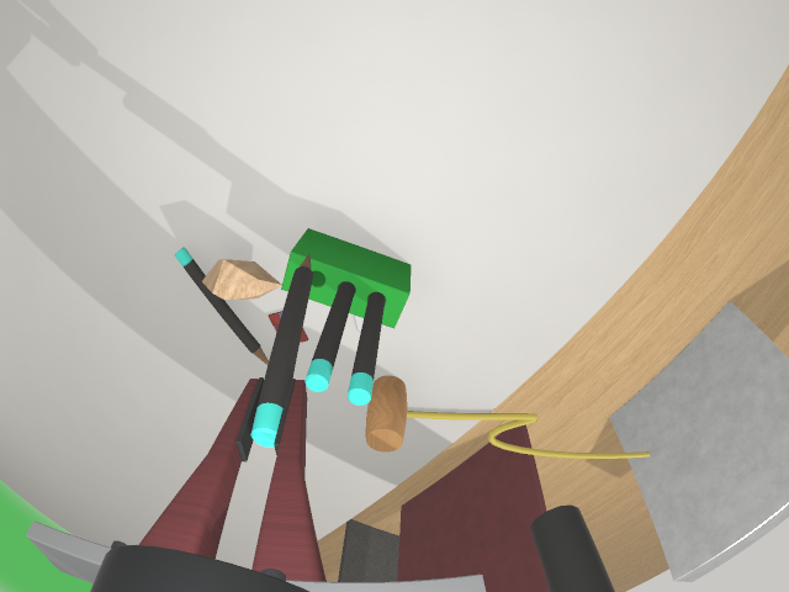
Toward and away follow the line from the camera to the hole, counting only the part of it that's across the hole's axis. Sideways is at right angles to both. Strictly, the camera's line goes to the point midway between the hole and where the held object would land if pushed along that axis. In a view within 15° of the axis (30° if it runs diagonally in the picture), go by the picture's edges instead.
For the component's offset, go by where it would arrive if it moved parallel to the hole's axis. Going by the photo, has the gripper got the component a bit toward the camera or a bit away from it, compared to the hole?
A bit toward the camera, 16.7 mm.
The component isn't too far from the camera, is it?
No, it isn't.
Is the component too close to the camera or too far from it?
Too close
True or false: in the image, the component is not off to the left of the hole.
False
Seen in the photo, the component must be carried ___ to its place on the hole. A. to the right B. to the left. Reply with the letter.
A
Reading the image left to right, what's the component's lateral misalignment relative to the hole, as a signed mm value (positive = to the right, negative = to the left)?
-11.6 mm
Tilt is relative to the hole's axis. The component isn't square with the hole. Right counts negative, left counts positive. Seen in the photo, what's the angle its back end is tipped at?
-8°
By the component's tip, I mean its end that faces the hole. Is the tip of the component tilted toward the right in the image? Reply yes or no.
no
